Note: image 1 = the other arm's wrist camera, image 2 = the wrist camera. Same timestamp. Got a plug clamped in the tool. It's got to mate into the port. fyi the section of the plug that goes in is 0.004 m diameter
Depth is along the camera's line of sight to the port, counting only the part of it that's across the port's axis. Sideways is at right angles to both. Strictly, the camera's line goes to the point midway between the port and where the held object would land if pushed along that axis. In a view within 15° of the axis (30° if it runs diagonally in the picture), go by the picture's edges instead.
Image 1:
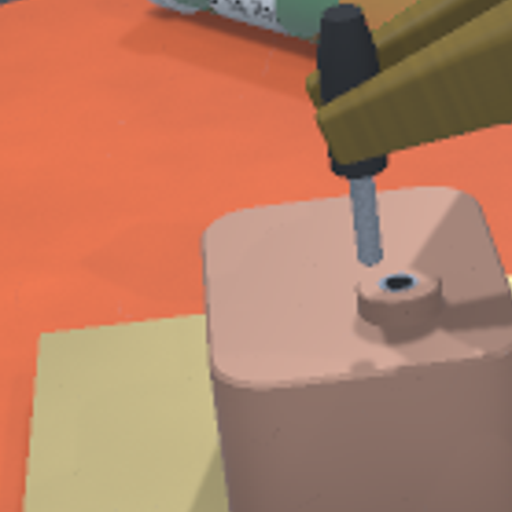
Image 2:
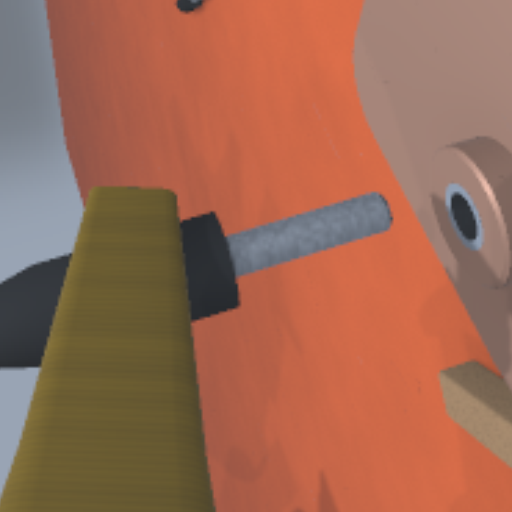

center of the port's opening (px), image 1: (398, 282)
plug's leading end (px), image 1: (371, 261)
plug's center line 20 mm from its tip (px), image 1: (358, 153)
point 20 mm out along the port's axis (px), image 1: (387, 171)
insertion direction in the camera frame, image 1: [0.14, 0.90, 0.42]
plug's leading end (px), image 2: (386, 209)
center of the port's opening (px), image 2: (464, 216)
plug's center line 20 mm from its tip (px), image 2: (207, 263)
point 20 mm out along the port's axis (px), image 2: (282, 268)
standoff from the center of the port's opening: 6.0 mm
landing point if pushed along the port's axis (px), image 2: (435, 195)
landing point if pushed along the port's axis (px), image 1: (374, 294)

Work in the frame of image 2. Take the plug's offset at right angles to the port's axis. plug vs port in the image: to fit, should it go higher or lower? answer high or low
low

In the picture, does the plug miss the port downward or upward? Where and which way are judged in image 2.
It misses upward in the picture.

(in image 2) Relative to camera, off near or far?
Far

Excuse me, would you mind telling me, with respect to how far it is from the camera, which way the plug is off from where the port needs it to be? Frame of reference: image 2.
Too far from the camera

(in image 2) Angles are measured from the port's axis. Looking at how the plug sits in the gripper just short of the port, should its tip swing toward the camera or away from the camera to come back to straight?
Its tip should swing 5° away from the camera.

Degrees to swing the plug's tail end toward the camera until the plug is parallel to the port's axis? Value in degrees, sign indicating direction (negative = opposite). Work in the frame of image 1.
-5

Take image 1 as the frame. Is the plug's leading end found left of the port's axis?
yes

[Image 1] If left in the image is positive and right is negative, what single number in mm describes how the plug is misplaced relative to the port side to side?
+4.1 mm
